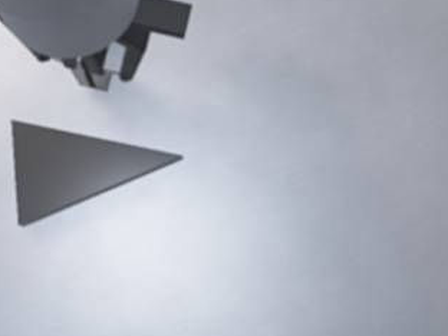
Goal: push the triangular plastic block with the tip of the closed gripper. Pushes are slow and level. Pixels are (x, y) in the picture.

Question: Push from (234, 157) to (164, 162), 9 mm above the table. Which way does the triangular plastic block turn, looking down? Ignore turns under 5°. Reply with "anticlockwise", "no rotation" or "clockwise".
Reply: no rotation
